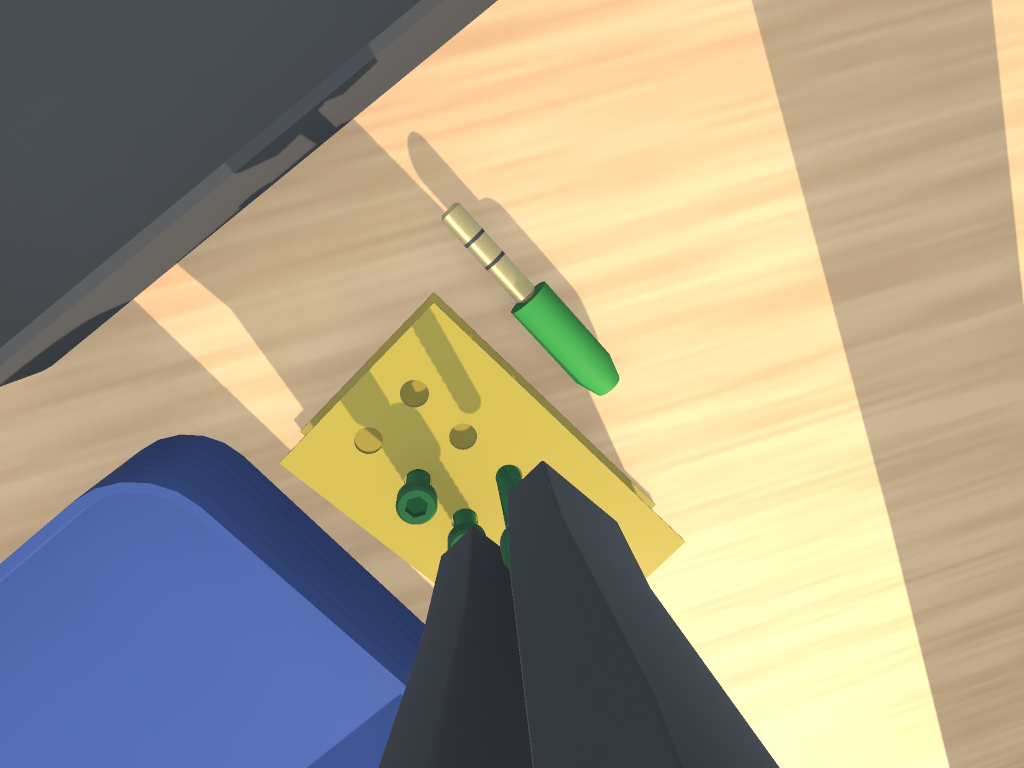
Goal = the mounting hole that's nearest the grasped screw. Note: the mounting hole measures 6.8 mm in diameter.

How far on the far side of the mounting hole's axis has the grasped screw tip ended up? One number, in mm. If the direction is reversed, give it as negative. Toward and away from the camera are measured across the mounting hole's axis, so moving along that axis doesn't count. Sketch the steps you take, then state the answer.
Tip at (507, 475), mounting hole at (509, 477)
Gap along the axis ≈ 7.9 mm
Pushed straight in, it lands at (504, 463)
Its miss has a component of 14.7 px nearer to the camera
Scale that way ≈ 3.68 px/mm
Offset = 14.7 / 3.68 = 4.0 mm
Answer: -4.0
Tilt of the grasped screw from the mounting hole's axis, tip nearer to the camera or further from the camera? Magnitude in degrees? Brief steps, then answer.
If it were straight, the grasped screw would be seen about 25° from end-on
It's seen about 23° from end-on
Its rear end leans 25 - 23 = 2° nearer to the camera, so its tip points further from the camera
Answer: 2° further
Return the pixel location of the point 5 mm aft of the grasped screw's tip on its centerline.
(510, 484)
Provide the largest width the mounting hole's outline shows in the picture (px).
27
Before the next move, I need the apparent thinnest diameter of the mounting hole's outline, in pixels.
25
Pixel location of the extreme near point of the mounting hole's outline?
(505, 465)
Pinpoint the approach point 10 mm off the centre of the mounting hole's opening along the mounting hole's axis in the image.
(514, 494)
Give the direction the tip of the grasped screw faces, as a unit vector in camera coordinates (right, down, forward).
[-0.11, -0.23, 0.97]
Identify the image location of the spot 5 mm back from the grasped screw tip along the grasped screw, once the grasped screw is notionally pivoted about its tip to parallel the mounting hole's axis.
(510, 484)
